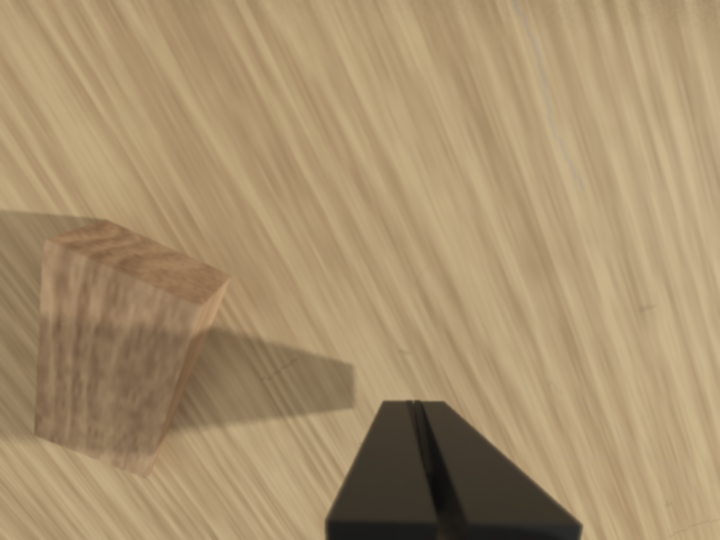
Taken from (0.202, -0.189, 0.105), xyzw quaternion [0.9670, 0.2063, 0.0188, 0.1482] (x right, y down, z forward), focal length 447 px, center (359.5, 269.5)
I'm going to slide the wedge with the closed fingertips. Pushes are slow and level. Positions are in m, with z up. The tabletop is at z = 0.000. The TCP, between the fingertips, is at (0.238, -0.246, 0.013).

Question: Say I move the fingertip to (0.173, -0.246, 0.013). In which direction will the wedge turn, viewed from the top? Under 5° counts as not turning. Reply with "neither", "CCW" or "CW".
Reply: CCW
